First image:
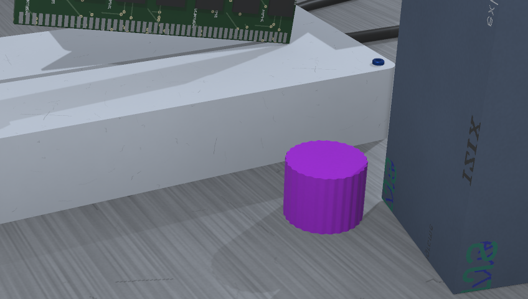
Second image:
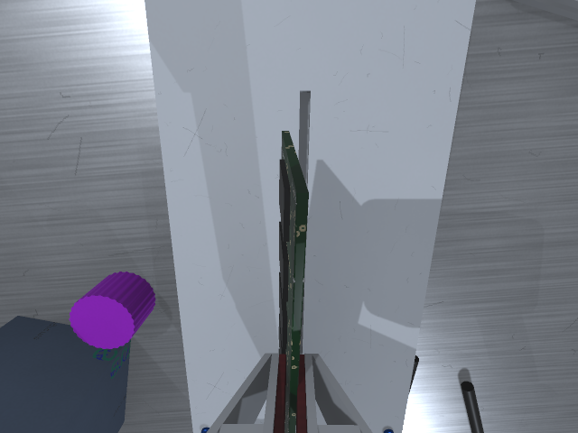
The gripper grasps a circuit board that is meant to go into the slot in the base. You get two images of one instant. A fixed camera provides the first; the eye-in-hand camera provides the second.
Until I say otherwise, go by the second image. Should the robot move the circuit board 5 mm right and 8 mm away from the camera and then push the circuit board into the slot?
Not yet. That move goes the wrong way. Swing the circuit board's rear end 6.1° left and 11.8° toward the camera, pivoting on its leading end. Move the circuit board 5 mm right and 8 mm toward the camera. Then slide it straight in.

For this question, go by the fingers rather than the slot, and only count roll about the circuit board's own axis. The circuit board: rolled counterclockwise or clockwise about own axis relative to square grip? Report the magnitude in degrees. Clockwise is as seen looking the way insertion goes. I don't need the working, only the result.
Clockwise, 0.6°
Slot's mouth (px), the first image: (136, 61)
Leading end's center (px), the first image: (162, 34)
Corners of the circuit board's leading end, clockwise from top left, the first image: (21, 23), (281, 42), (283, 43), (22, 24)
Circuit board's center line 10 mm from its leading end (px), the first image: (166, 5)
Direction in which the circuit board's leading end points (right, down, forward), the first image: [-0.16, 0.95, 0.29]
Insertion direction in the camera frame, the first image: [-0.02, 0.89, 0.46]
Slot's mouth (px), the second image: (300, 257)
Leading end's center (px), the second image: (283, 297)
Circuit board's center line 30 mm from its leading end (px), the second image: (292, 399)
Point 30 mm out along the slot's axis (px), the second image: (302, 314)
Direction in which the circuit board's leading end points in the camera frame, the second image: [-0.11, -0.49, 0.86]
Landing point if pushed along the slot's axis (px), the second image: (284, 280)
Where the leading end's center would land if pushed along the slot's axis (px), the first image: (163, 62)

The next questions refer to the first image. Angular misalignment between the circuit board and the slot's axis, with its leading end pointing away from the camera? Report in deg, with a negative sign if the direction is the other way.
-9.5

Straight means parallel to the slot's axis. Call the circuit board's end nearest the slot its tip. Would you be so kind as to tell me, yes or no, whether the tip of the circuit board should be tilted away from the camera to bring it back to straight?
Yes

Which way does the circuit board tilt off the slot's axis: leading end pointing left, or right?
Left

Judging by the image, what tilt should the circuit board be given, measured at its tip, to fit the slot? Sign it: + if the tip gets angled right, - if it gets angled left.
9.2°

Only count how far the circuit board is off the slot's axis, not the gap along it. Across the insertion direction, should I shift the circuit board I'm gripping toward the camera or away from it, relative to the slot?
I should shift it away from the camera.
